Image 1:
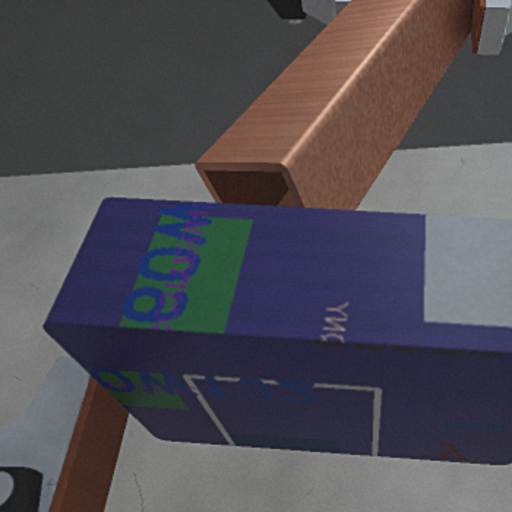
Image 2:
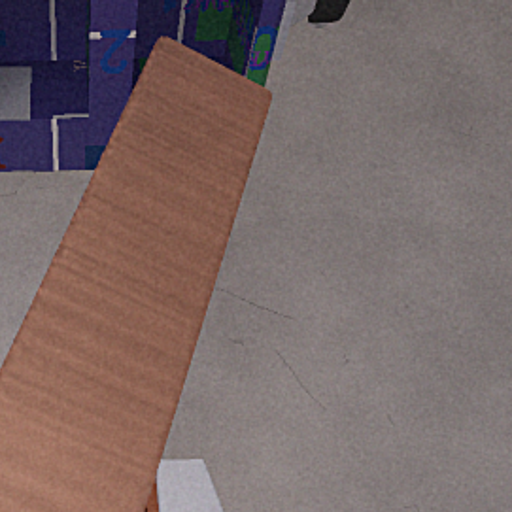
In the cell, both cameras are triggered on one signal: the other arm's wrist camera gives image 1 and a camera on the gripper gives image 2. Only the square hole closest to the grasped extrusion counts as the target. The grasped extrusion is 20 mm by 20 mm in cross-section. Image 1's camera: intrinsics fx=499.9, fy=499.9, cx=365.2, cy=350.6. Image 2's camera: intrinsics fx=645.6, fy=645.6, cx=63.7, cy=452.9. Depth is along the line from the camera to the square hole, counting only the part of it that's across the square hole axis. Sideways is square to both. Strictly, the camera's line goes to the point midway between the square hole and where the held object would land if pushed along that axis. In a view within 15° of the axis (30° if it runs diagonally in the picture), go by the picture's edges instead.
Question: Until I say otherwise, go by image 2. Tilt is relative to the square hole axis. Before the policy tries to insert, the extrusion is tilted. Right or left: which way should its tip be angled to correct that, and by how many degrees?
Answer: Left, 19 degrees

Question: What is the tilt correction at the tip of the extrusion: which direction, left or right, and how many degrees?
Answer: Left, 19°

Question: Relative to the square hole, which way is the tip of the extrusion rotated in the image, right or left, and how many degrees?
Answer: Right, 19 degrees

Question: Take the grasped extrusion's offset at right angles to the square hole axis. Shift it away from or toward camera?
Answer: Toward

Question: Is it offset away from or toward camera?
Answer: Away

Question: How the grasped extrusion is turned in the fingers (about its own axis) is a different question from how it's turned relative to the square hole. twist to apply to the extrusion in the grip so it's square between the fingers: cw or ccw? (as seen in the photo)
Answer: ccw

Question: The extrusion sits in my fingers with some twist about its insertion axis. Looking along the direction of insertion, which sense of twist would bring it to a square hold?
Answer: Counterclockwise

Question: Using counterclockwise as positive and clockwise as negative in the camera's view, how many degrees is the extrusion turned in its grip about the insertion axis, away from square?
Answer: -17°

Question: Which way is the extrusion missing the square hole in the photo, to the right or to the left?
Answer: It's missing it to the left.

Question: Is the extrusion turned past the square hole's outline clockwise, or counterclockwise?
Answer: clockwise
